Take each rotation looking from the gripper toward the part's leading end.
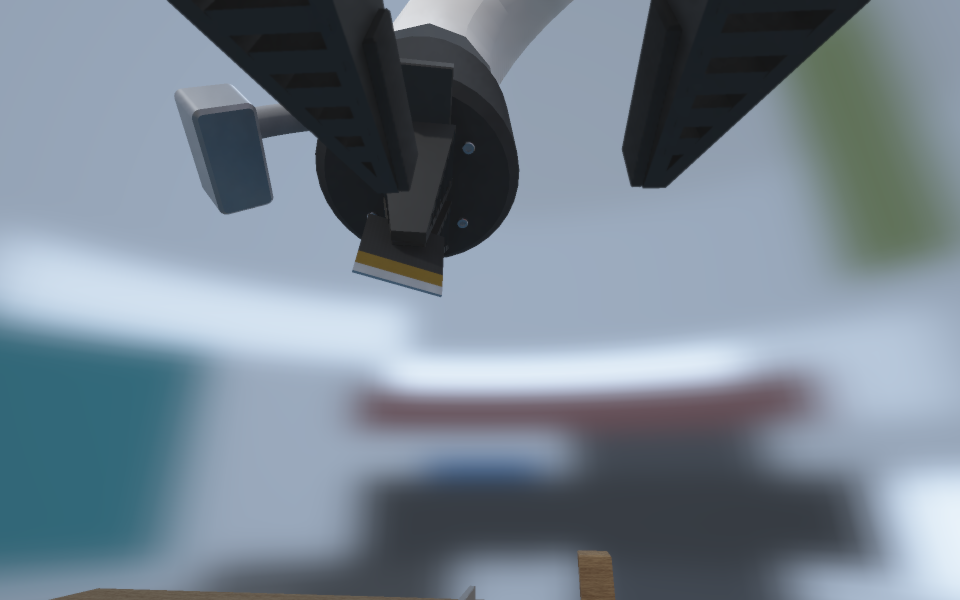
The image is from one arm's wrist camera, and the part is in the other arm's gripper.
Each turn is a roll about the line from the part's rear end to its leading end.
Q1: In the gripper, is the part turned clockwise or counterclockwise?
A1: counterclockwise
